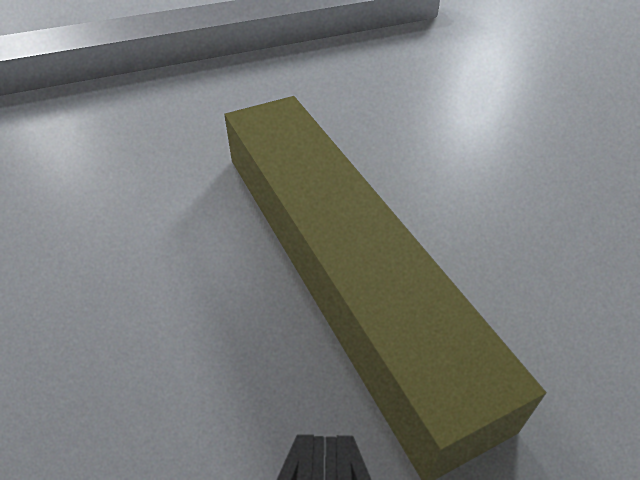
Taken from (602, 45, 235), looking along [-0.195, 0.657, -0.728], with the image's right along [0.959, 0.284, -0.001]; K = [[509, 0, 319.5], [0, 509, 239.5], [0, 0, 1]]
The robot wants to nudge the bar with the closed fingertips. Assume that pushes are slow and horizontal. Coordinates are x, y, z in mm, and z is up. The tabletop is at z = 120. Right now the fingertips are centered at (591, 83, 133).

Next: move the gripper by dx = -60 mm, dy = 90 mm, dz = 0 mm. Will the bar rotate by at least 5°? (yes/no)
no
